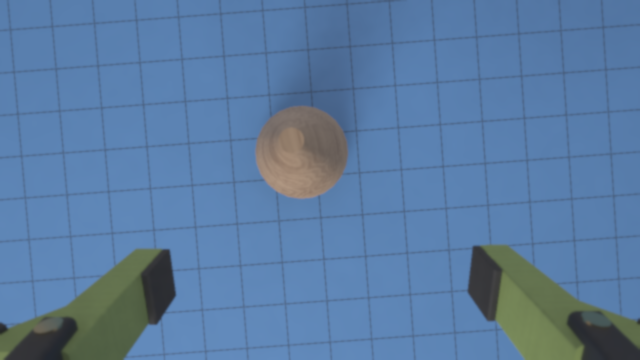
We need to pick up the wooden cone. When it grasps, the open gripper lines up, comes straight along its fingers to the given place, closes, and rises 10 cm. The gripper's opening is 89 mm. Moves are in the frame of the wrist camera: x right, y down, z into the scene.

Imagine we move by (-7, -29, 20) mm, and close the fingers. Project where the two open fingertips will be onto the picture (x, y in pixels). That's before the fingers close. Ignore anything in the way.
(177, 178) and (426, 175)

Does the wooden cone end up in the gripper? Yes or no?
No
